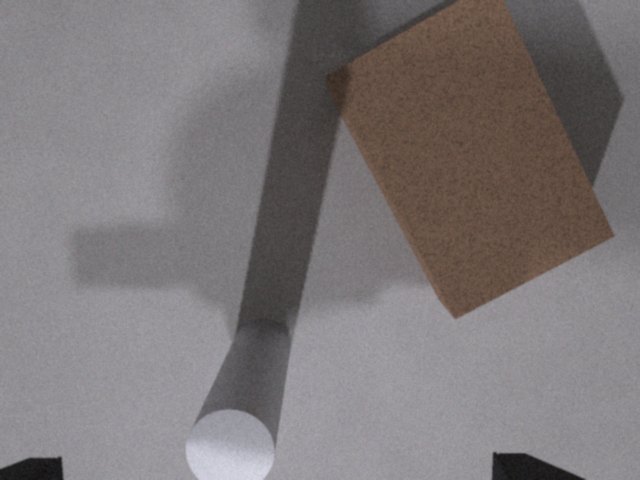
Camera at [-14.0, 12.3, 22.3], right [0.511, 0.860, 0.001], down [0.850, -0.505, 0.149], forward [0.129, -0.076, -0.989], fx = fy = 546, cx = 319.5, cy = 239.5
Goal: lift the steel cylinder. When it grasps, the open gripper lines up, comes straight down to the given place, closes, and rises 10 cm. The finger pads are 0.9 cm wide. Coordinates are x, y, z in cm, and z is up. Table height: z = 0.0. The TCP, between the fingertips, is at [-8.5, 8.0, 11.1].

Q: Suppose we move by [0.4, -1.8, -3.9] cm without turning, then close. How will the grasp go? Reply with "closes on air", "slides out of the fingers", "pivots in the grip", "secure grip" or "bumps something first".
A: secure grip

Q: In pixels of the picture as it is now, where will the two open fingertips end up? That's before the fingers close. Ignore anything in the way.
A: [80, 438] and [402, 435]

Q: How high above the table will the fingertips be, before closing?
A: 7.2 cm

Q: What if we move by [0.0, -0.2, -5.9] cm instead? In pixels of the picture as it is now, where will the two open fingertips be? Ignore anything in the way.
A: [140, 375] and [429, 372]

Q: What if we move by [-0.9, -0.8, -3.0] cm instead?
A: [72, 400] and [416, 397]

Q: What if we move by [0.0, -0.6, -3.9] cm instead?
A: [108, 408] and [432, 404]
